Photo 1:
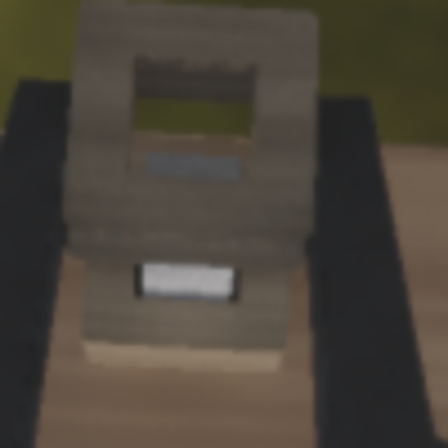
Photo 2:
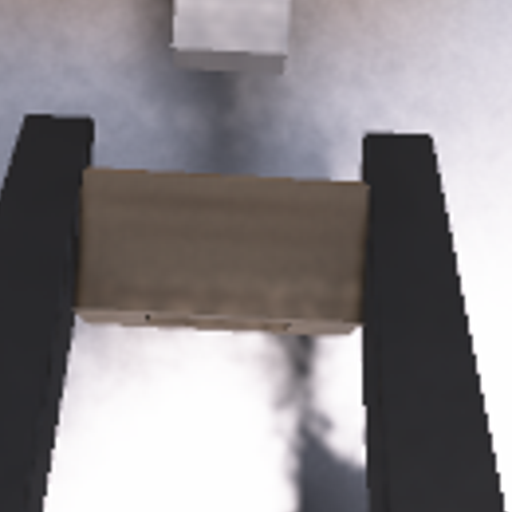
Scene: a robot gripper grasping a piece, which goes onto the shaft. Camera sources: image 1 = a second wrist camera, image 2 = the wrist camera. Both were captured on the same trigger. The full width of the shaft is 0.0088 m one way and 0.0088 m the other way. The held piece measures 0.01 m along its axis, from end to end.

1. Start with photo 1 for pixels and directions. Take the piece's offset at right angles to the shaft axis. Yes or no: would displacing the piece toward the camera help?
Yes

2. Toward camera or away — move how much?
0.9 mm toward the camera.
